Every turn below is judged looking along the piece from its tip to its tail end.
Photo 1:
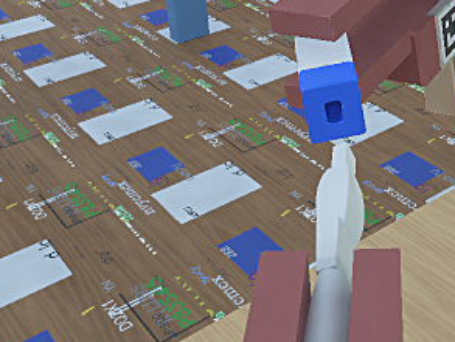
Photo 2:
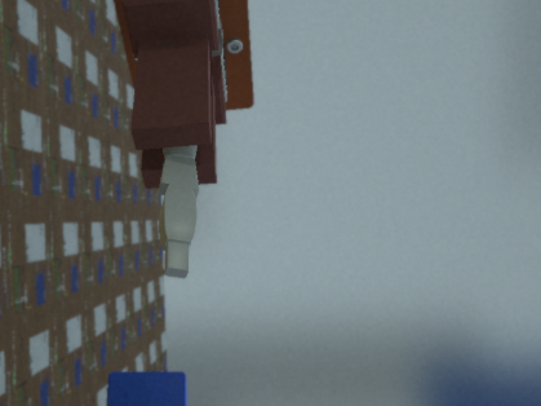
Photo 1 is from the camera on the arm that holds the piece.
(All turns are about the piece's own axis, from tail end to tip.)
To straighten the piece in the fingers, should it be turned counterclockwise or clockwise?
counterclockwise

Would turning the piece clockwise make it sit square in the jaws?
no
